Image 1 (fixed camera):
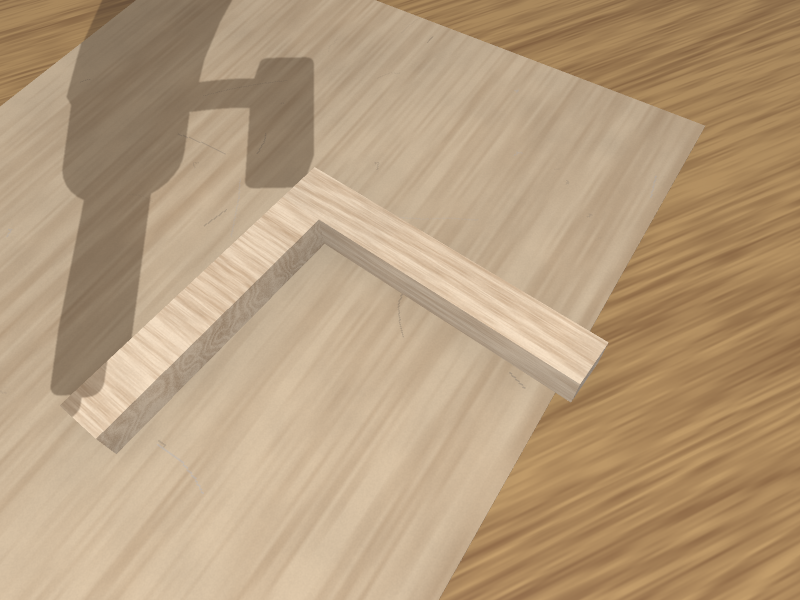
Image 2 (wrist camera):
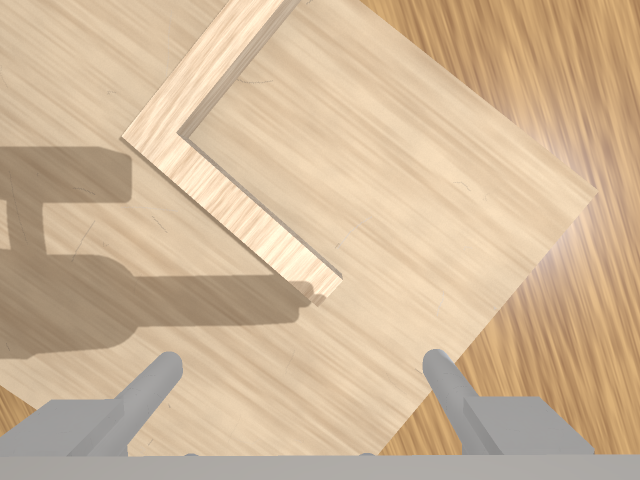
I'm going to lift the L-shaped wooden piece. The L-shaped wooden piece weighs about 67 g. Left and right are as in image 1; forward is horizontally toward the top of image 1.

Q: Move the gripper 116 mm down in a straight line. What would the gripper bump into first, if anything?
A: The table
